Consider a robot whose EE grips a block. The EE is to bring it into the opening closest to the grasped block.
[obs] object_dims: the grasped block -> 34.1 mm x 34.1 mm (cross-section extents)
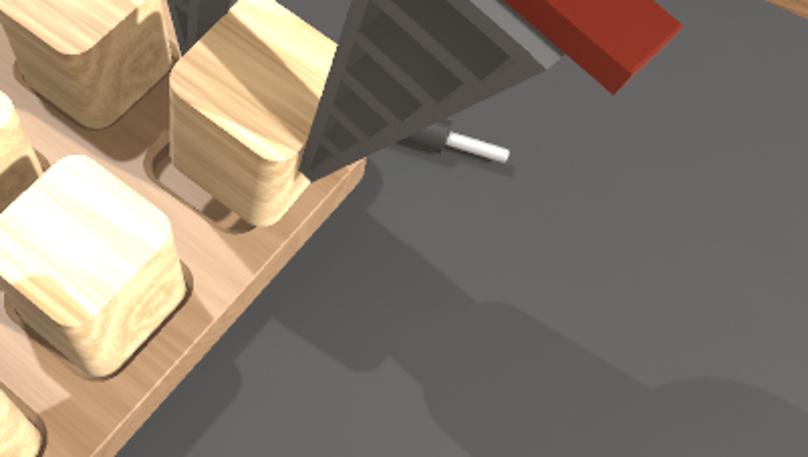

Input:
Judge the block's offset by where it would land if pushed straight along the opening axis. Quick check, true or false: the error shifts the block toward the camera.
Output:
True
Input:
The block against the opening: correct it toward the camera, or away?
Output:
away
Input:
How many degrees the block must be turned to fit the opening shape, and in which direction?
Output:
2° clockwise
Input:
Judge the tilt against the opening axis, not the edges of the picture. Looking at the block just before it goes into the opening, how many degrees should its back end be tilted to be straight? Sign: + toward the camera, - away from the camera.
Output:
-6°
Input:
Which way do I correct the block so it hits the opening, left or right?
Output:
left
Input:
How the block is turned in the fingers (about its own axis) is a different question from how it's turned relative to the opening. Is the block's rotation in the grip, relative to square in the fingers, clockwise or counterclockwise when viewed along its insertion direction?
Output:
Counterclockwise
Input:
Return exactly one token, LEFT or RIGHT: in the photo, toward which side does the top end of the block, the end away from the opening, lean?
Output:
RIGHT
